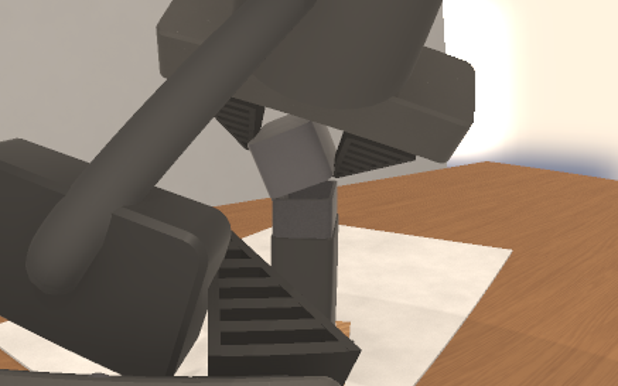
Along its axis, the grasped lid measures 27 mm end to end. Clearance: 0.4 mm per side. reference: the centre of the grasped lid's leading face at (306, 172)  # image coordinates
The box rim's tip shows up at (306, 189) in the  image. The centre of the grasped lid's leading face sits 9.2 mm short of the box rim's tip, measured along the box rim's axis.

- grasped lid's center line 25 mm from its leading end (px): (287, 126)
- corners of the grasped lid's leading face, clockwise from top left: (284, 168), (337, 148), (333, 178), (268, 201)
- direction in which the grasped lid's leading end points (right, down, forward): [0.41, 0.90, 0.17]
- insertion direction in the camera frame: [0.06, 0.98, 0.19]
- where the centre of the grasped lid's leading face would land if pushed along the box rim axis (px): (306, 190)
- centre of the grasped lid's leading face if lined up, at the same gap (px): (306, 171)
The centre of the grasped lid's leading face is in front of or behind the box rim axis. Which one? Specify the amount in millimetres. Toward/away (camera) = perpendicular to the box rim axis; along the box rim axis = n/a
Can't tell exactly from this view: somewhere between 17.0 mm in front and 1.0 mm in front. A closer look or another angle would help.
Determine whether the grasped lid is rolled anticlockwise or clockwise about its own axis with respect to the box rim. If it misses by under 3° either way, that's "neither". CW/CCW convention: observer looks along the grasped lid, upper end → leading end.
neither
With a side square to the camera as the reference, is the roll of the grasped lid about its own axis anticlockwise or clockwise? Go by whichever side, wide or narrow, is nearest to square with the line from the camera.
clockwise
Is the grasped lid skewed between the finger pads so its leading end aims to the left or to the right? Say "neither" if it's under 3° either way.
right
